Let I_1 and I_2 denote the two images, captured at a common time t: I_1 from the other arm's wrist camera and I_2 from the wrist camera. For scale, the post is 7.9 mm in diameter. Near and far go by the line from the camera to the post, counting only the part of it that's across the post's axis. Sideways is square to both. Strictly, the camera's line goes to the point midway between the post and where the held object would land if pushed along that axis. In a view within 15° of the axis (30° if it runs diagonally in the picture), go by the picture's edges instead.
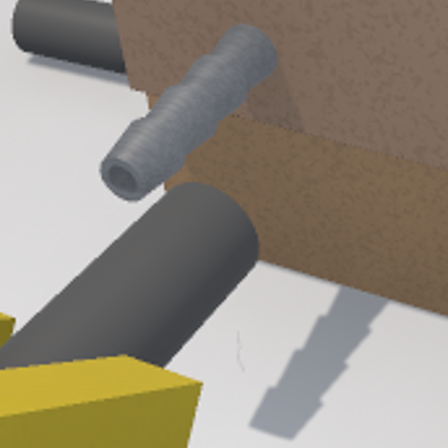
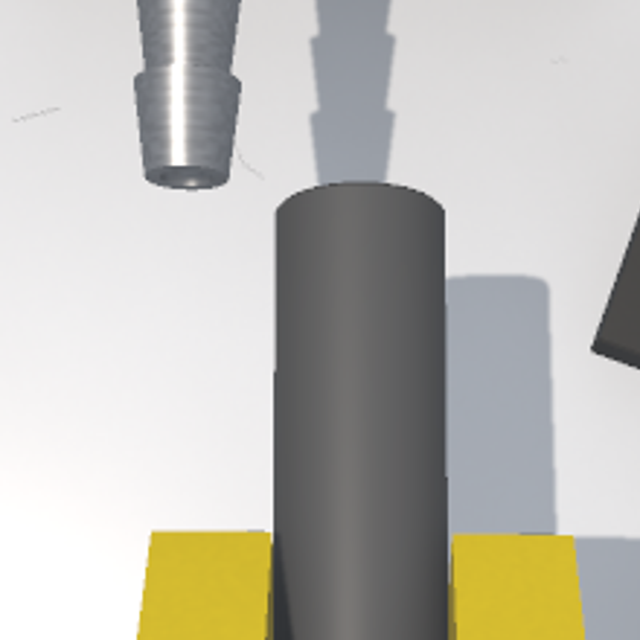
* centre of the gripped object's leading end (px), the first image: [210, 229]
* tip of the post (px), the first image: [122, 180]
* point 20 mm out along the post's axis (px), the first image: [11, 291]
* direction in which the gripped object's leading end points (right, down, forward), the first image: [0.43, -0.53, 0.73]
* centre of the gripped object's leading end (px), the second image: [360, 212]
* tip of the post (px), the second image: [186, 177]
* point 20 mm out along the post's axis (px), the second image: [183, 451]
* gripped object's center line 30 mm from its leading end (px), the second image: [360, 616]
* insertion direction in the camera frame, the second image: [0.01, -1.00, 0.04]
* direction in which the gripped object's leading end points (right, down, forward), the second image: [0.00, -0.99, 0.13]
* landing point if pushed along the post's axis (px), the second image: [360, 186]
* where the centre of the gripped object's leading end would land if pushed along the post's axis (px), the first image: [219, 219]

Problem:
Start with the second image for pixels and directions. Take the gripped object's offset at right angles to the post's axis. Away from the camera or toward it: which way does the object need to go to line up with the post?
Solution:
toward

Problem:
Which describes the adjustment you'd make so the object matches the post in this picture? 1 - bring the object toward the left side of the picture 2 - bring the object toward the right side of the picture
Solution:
1

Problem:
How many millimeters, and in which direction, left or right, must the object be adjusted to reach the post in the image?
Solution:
12.7 mm, left

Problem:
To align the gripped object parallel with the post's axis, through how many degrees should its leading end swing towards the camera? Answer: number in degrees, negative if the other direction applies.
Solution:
5

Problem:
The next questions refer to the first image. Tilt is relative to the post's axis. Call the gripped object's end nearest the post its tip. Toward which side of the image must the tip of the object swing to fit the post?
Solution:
Left
